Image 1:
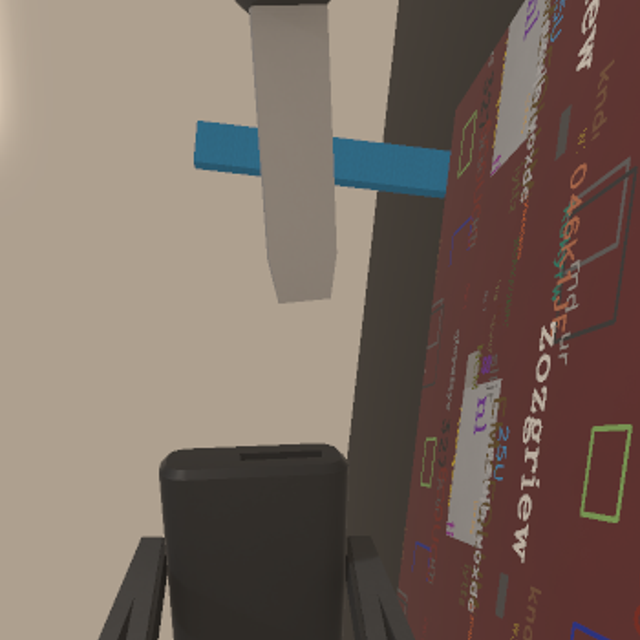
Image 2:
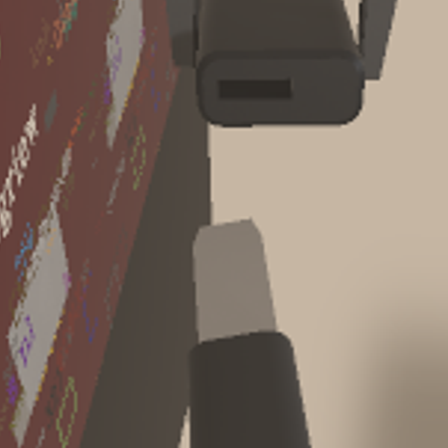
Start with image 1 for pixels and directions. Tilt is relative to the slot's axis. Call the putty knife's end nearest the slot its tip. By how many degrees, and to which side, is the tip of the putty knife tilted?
3.6° to the right
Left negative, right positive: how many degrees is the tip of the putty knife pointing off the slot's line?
3.6°
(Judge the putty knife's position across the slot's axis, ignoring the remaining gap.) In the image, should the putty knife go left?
Yes
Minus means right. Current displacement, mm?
-4.2 mm
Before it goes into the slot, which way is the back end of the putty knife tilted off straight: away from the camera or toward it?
The back end is tilted 2.1° away from the camera.
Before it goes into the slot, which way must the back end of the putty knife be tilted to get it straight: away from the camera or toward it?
The back end must be tilted 2.1° toward the camera.
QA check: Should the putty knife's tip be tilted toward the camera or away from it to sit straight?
The tip should be tilted 2.1° away from the camera.
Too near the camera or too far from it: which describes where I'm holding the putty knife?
Too far from it.
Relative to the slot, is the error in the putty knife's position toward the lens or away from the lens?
Away from the lens
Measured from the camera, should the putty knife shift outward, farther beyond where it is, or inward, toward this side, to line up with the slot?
Inward
